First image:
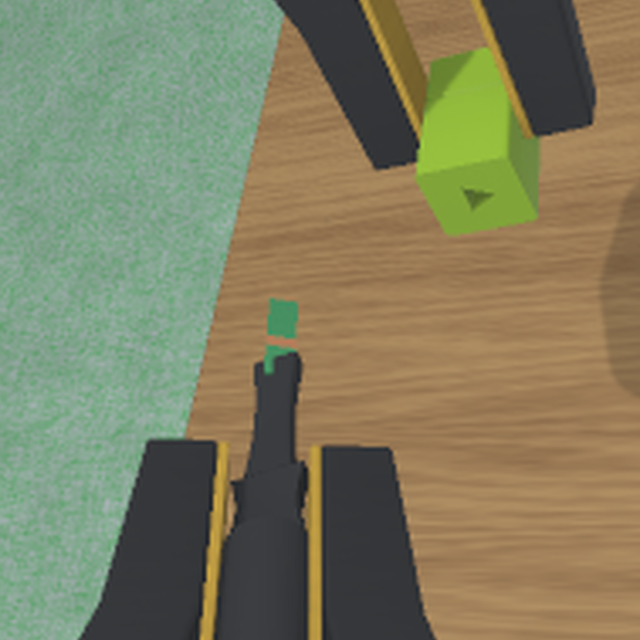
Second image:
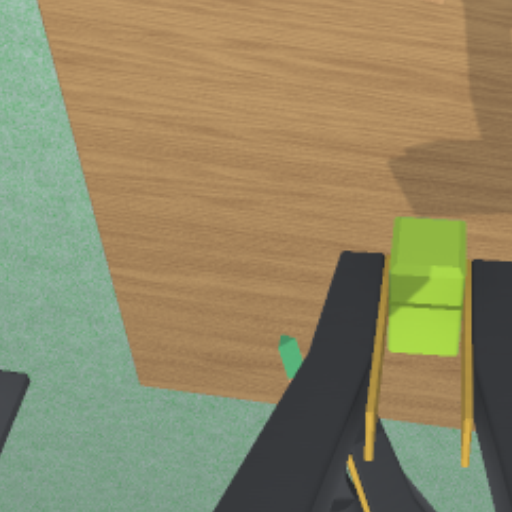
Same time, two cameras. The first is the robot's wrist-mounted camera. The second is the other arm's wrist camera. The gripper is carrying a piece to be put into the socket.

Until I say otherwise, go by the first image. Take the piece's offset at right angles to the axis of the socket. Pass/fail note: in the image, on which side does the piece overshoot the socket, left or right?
Left

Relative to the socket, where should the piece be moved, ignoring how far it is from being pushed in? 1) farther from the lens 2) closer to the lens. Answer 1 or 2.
2

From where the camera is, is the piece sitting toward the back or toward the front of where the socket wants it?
back

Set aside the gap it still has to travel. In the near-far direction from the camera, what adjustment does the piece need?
Move it nearer the camera.

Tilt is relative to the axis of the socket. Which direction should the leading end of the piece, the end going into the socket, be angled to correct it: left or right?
right

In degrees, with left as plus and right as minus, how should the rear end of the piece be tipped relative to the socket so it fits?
+6°

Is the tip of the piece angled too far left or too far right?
Too far left

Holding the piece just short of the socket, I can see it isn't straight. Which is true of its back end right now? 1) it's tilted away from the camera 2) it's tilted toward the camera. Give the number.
2

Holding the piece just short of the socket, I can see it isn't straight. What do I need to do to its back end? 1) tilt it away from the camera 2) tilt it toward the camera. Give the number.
1

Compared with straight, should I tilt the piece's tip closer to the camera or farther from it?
Closer to the camera.
